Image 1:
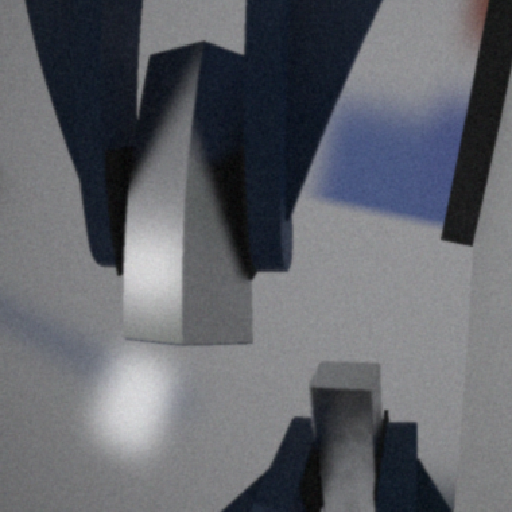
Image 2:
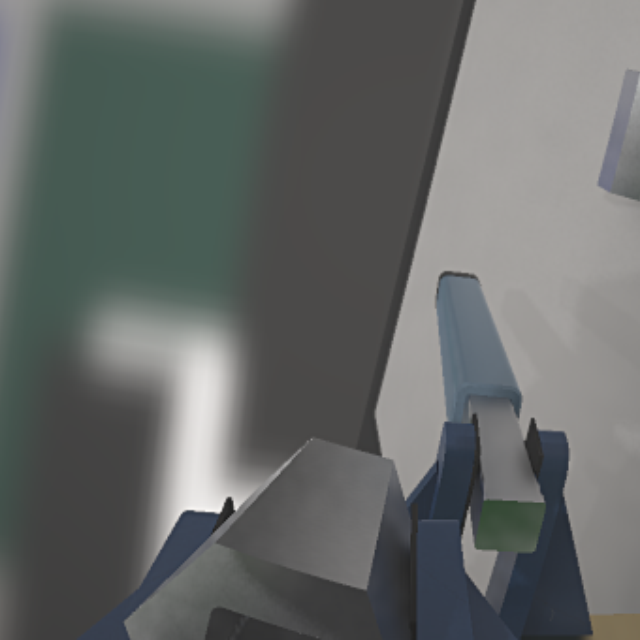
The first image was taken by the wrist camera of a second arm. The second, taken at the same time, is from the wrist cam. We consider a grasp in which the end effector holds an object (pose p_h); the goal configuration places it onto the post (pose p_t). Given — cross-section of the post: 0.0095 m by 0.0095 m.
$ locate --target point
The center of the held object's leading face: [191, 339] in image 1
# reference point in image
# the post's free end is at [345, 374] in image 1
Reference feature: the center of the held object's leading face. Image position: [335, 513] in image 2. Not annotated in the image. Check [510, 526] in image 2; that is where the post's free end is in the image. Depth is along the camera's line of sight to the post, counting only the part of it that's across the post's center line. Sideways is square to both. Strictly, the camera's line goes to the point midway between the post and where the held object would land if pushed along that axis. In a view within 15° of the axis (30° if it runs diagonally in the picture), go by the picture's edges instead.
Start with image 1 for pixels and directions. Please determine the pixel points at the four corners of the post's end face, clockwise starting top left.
[321, 360], [380, 363], [373, 390], [307, 386]
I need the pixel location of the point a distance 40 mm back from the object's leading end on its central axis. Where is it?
[203, 104]
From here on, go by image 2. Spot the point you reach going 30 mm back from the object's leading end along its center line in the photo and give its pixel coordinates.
[297, 596]
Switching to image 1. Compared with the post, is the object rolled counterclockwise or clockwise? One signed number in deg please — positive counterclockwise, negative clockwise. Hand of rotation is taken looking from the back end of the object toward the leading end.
-8
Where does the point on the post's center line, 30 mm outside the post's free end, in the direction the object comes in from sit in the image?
[339, 170]
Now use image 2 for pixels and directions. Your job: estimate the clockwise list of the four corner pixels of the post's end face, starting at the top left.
[484, 498], [547, 502], [534, 552], [473, 549]
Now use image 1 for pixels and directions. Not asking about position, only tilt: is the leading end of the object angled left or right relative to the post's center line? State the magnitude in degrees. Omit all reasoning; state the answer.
left, 3°
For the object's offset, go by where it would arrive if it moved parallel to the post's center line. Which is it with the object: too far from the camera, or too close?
Too far from the camera, 10.8 mm.
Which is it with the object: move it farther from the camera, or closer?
Move it closer to the camera, 10.8 mm.
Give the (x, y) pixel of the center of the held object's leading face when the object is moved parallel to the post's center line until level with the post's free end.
[194, 357]
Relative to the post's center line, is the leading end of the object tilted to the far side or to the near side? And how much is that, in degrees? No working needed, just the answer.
near side, 16°
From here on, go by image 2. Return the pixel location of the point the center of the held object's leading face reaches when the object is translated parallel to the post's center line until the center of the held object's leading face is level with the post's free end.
[337, 501]
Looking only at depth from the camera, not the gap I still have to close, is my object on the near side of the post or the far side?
It's on the near side.
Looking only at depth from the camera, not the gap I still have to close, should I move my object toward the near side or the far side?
Toward the far side.
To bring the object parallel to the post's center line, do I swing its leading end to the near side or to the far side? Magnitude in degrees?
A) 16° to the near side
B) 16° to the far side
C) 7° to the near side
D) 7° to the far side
A
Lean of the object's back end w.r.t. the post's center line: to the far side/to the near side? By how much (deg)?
near side, 16°
